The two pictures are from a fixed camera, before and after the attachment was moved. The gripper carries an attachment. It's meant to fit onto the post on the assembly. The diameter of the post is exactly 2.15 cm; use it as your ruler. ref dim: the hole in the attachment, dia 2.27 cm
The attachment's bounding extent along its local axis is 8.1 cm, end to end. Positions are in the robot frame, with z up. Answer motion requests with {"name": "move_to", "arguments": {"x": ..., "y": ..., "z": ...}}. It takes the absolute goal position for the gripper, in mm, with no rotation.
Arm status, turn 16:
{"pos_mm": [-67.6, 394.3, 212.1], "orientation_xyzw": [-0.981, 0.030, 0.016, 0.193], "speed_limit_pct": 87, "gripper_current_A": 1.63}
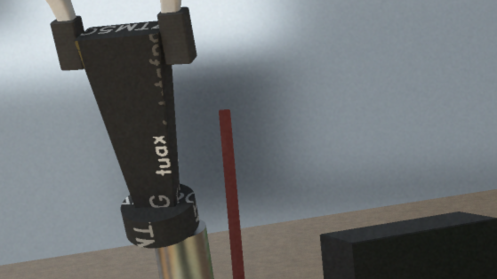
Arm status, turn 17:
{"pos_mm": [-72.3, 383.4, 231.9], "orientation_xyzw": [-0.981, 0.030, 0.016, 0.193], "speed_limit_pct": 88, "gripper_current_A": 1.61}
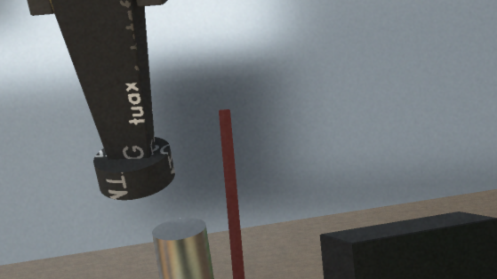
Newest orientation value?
[-0.981, 0.030, 0.016, 0.193]
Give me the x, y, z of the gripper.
[-72.3, 383.4, 231.9]
